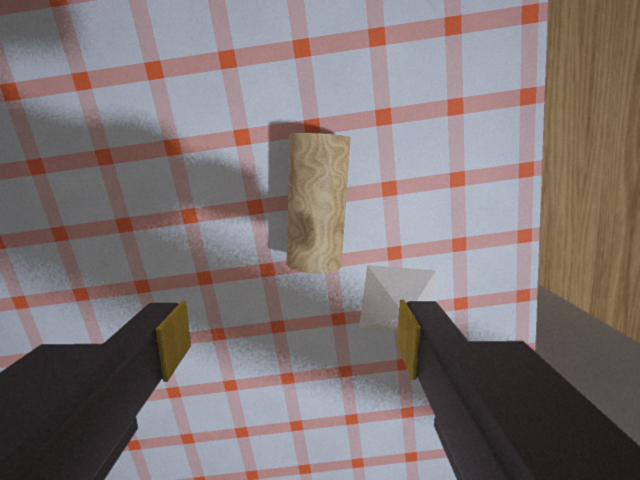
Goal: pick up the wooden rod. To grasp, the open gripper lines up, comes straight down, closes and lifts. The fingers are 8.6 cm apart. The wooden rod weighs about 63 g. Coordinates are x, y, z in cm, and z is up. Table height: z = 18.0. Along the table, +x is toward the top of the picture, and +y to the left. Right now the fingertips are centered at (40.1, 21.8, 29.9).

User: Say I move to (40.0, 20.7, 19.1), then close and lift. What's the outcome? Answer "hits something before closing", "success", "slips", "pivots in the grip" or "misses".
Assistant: success
